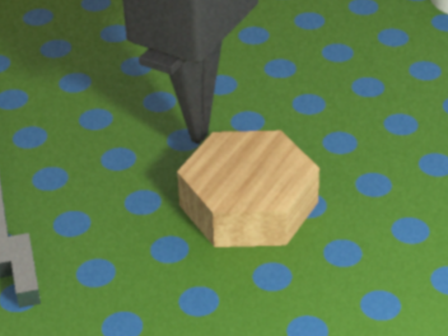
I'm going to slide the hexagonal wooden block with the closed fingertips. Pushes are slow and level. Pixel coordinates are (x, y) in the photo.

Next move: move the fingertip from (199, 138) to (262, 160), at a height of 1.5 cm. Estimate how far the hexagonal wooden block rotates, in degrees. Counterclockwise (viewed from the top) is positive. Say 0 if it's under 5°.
-24
